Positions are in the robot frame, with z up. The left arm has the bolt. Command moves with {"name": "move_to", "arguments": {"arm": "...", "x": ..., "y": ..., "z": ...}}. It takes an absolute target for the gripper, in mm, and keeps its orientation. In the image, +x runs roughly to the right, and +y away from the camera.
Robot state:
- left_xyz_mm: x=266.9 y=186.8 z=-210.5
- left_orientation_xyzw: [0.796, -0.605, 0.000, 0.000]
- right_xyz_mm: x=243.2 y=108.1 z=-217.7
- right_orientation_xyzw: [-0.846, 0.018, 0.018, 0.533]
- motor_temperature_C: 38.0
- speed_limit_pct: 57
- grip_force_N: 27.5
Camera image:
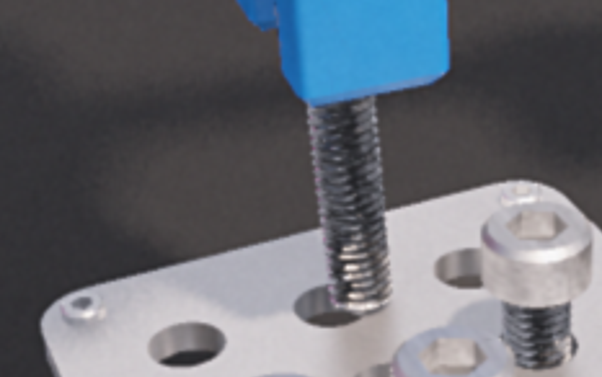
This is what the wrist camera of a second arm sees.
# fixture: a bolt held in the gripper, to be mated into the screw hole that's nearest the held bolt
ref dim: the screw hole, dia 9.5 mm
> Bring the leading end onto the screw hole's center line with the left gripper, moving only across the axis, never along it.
{"name": "move_to", "arguments": {"arm": "left", "x": 263.3, "y": 186.1, "z": -210.5}}
